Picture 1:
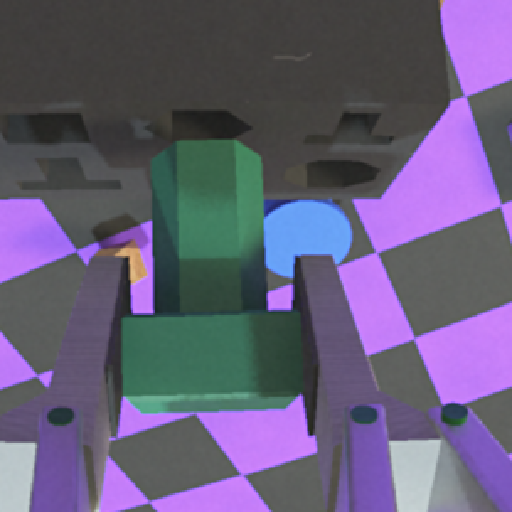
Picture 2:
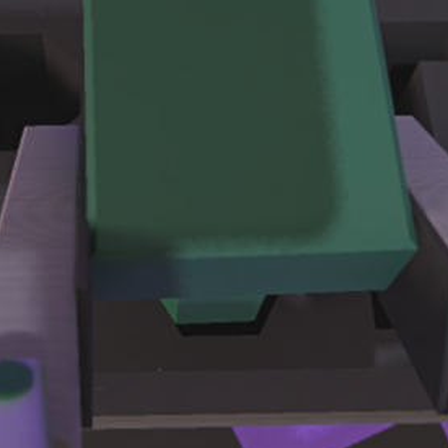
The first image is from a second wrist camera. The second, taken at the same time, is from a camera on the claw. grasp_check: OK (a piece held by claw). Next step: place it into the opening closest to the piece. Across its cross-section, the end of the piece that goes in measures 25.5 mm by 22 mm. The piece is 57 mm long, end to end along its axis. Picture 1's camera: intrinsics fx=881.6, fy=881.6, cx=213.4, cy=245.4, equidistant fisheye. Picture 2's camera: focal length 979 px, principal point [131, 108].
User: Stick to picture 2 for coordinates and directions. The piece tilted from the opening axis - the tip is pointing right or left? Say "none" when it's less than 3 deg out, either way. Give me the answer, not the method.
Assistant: none
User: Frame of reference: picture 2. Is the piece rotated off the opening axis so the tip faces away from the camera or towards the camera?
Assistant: Away
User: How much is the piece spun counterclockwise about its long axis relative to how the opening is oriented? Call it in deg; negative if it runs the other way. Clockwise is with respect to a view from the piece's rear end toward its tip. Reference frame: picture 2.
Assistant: +1.0
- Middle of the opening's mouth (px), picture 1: [198, 127]
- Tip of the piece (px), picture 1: [206, 158]
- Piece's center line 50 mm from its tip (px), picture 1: [212, 375]
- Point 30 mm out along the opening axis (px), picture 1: [198, 254]
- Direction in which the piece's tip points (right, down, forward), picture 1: [-0.03, -0.97, 0.26]
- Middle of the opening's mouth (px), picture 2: [216, 272]
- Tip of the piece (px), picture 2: [209, 256]
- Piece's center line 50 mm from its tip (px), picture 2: [234, 128]
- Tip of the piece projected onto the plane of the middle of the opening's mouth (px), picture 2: [206, 271]
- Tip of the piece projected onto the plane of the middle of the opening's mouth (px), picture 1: [205, 128]
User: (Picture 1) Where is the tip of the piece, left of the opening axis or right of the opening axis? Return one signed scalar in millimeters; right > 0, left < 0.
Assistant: +2
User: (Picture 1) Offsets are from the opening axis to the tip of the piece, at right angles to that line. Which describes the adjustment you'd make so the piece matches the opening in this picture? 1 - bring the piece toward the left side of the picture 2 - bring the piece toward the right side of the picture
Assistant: 1
